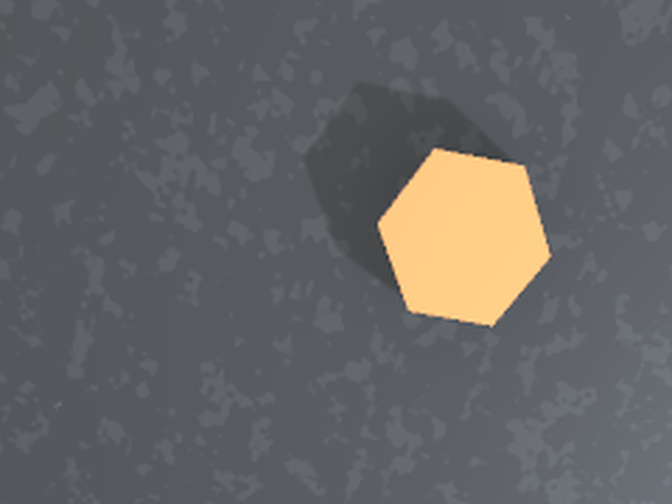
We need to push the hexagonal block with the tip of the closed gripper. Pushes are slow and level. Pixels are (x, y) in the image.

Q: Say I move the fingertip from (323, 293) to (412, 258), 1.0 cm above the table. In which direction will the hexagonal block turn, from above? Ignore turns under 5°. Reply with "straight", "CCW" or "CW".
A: straight
